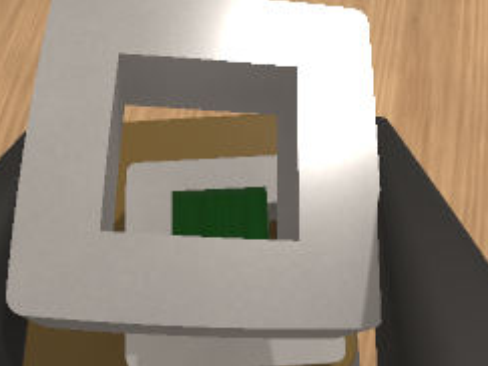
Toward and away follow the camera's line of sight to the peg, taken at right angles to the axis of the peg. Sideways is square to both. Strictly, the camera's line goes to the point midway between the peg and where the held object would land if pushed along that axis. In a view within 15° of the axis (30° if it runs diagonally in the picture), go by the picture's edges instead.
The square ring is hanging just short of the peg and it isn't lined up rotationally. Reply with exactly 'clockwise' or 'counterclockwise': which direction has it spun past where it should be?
clockwise
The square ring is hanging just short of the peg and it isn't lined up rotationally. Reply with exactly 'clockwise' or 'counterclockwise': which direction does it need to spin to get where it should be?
counterclockwise
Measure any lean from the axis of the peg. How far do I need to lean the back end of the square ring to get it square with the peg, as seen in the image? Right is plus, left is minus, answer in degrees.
-10°
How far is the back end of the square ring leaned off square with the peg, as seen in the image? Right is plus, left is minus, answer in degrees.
10°
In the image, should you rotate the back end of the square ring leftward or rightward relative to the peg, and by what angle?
Leftward, 10°
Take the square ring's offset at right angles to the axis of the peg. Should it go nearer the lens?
Yes
